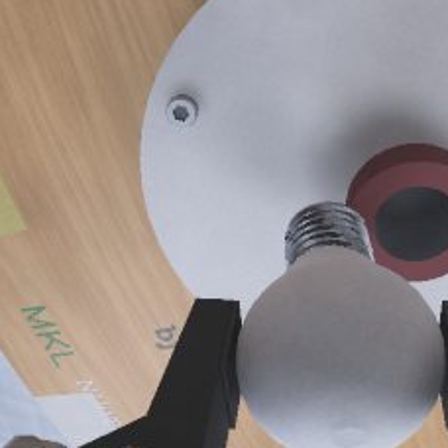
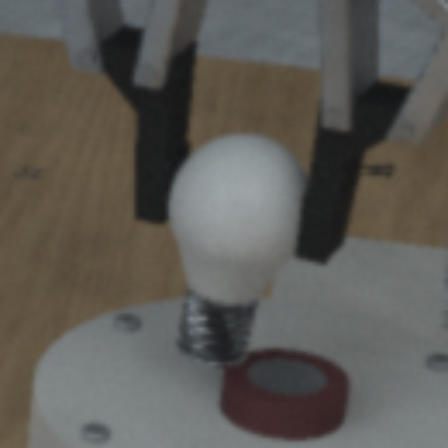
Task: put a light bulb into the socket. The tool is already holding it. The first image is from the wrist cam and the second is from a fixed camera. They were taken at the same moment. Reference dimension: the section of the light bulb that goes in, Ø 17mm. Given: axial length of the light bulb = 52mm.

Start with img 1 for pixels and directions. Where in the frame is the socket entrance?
(417, 225)

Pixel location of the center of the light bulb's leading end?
(326, 235)

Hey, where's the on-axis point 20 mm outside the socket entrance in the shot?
(429, 283)

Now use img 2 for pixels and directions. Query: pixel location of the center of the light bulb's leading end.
(210, 351)

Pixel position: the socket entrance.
(287, 376)

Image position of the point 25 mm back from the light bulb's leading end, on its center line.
(231, 253)

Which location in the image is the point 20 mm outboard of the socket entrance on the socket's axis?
(298, 297)

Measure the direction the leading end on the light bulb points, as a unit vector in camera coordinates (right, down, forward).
[-0.12, 0.80, 0.59]

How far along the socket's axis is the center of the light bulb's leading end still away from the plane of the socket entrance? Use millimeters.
1.9 mm

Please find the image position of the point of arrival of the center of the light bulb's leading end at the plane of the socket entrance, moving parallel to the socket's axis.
(209, 359)

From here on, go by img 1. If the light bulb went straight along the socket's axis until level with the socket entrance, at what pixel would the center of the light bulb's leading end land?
(326, 230)

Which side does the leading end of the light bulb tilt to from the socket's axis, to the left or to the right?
left

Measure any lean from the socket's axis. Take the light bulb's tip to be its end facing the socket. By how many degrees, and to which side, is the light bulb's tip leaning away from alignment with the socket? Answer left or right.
5 degrees, left

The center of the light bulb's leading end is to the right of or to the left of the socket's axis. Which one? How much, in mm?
18.7 mm left

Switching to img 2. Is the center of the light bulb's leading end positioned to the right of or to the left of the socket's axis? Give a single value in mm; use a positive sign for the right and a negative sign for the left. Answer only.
-18.1

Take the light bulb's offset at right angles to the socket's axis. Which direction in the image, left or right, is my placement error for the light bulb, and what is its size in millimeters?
Left, 18.1 mm
